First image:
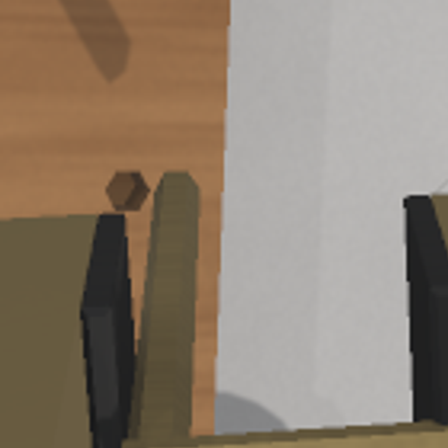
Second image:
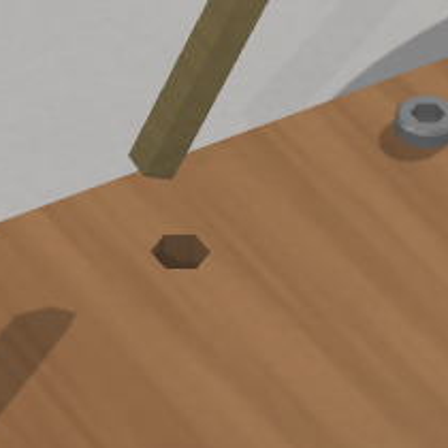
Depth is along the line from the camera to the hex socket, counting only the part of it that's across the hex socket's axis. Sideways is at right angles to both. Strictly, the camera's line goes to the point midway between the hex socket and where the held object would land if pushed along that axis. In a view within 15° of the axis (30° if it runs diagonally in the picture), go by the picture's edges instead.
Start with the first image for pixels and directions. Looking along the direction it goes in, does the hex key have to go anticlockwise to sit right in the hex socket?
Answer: No
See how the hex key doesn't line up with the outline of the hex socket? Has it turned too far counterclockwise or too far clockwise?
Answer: counterclockwise
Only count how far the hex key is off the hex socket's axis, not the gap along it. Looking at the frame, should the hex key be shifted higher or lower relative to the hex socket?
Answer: Lower
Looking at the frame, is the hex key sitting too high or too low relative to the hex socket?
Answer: Too high
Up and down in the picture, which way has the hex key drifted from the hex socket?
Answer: Up
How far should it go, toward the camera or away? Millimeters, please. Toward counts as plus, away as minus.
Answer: +1.8 mm
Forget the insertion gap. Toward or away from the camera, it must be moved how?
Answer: Toward the camera
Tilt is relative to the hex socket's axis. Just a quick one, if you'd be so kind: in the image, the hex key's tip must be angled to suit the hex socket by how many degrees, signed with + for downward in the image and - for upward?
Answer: +14°
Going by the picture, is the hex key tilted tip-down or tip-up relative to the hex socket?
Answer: tip-up
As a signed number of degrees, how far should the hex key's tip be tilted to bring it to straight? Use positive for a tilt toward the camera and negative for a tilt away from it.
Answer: +14°
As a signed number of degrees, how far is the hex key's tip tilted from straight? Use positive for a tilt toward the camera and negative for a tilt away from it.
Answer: -14°
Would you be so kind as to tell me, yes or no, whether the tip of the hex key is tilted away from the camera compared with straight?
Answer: Yes
